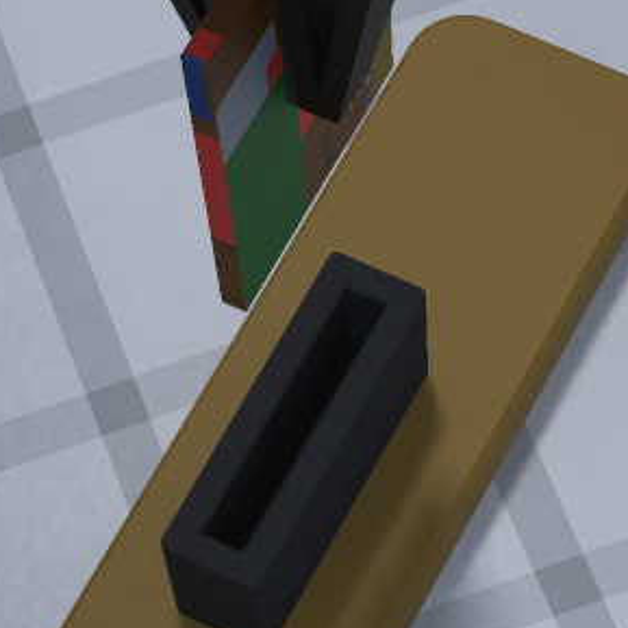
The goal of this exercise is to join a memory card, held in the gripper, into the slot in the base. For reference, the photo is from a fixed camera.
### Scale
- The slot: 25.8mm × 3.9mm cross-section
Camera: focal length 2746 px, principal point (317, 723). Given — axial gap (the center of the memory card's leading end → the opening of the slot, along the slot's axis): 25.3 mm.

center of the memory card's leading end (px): (308, 183)
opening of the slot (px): (295, 416)
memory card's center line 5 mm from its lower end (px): (305, 147)
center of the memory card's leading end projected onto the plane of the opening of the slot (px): (325, 345)

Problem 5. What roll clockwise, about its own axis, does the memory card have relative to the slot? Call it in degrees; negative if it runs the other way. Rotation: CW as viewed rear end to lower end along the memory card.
0.0

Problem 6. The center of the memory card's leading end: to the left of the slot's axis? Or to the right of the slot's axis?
right

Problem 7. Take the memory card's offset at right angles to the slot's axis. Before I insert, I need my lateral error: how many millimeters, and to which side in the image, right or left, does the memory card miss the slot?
3.2 mm, right

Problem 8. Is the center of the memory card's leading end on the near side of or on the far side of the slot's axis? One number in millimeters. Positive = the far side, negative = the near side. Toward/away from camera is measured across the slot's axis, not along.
6.4

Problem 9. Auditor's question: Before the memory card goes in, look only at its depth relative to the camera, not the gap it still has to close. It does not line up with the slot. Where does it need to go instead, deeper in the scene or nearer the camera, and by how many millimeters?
Nearer the camera, 6.4 mm
